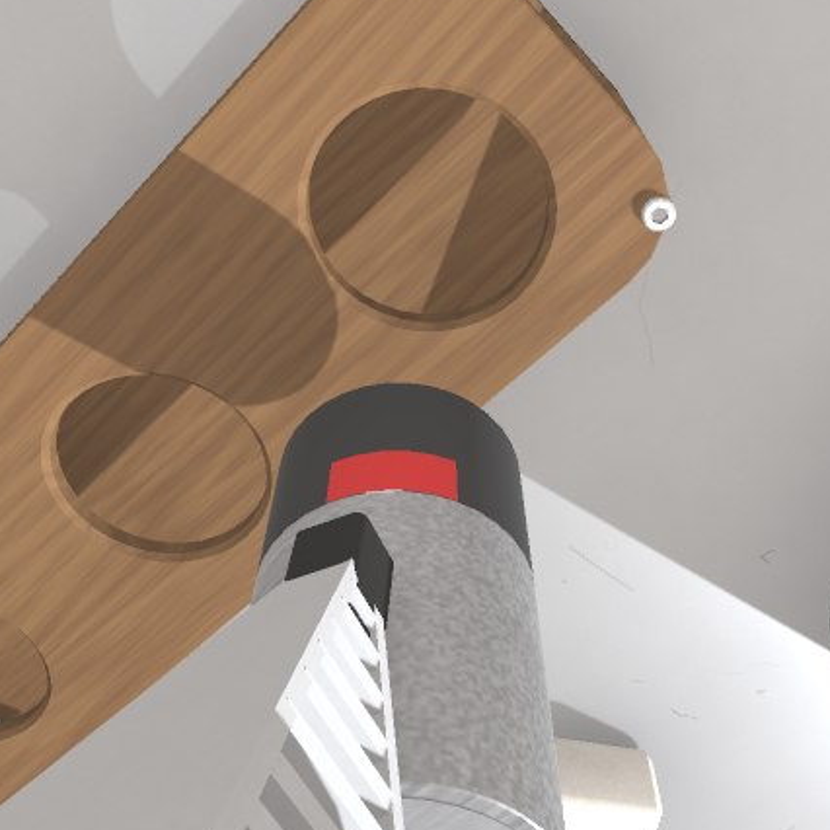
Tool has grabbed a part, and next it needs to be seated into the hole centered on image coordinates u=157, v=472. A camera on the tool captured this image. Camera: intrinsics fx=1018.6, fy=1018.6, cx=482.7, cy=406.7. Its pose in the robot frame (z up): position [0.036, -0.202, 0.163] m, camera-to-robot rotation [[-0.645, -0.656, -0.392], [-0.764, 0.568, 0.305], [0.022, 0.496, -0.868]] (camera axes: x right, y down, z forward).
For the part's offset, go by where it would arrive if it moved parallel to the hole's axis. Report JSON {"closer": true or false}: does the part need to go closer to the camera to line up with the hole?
{"closer": false}
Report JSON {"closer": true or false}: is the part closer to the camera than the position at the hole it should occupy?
{"closer": true}
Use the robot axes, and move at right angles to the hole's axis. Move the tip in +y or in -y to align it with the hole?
+y
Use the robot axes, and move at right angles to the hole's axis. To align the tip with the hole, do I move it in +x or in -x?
+x
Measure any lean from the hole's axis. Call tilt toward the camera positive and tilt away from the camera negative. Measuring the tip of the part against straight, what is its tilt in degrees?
+2°
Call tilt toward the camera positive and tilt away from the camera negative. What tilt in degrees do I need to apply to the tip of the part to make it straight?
-2°
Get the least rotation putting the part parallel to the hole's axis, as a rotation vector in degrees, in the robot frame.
[1, 3, 0]
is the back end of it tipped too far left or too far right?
right
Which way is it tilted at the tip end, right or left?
left
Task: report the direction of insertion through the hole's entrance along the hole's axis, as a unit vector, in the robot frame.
[0.00, 0.00, -1.00]
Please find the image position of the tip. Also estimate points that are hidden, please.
(400, 483)
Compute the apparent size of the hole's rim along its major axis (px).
221 px
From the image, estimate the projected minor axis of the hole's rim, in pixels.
173 px
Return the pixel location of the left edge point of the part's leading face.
(282, 454)
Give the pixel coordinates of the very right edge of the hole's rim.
(262, 499)
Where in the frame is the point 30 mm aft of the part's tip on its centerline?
(394, 644)
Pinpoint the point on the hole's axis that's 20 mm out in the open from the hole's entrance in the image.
(121, 550)
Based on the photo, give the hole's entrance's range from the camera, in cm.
17.0 cm
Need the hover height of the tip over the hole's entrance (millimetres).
20 mm
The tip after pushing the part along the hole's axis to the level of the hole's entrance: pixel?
(406, 412)
